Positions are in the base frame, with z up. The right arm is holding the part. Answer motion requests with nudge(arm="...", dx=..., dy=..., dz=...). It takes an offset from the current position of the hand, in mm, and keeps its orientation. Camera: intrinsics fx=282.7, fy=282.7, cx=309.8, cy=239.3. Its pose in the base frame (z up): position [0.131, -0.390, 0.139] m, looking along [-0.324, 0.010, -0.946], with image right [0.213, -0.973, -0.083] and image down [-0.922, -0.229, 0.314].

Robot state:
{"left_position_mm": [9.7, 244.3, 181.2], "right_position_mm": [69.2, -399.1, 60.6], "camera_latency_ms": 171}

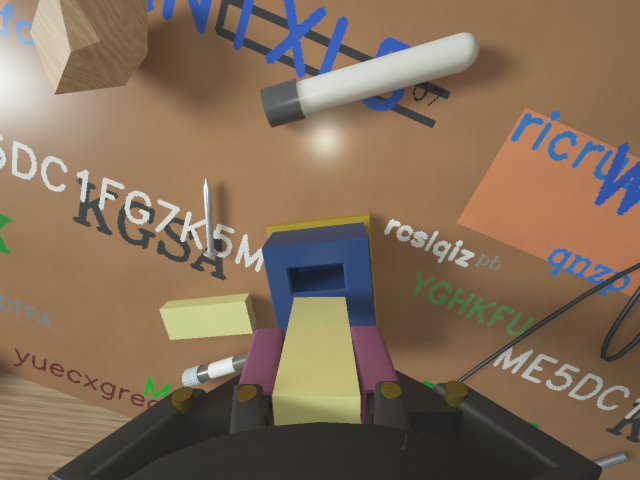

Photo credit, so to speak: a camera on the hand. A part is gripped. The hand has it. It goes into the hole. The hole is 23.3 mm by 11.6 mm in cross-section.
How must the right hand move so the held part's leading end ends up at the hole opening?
nudge(arm="right", dx=6.8, dy=3.2, dz=-9.8)
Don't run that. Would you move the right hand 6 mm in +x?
nudge(arm="right", dx=6.0, dy=0.0, dz=0.0)
